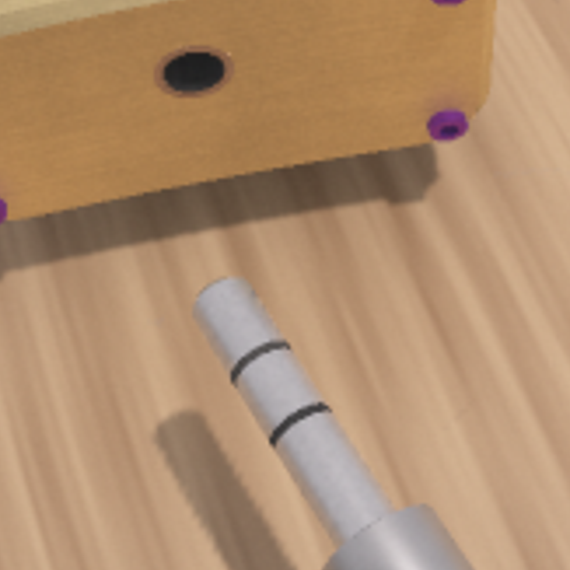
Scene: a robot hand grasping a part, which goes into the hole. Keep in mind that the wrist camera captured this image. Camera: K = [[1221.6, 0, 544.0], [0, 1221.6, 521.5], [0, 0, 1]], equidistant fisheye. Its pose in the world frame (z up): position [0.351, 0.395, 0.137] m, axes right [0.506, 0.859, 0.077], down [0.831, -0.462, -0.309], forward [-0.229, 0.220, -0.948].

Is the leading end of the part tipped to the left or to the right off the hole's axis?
left

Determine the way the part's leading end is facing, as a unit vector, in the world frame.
[-1.00, -0.06, -0.01]

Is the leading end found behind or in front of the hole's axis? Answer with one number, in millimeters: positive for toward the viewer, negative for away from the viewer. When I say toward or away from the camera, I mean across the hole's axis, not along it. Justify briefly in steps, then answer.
Leading end at (216, 293), hole at (193, 72)
Gap along the axis ≈ 27.9 mm
Pushed straight in, it lands at (193, 72)
Its miss has a component of 0.2 px away from the viewer
Scale that way ≈ 5.91 px/mm
Offset = 0.2 / 5.91 = 0.0 mm
Answer: 0.0

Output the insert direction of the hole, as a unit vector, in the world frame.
[-0.95, 0.31, 0.00]
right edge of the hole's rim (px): (225, 68)
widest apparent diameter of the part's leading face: 46 px
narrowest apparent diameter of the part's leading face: 23 px
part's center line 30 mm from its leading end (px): (376, 545)
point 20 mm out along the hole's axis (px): (208, 224)
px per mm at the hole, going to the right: 9.3
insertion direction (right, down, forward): [-0.21, -0.93, 0.29]
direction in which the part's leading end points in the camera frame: [-0.56, -0.80, 0.23]
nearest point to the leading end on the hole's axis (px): (216, 293)
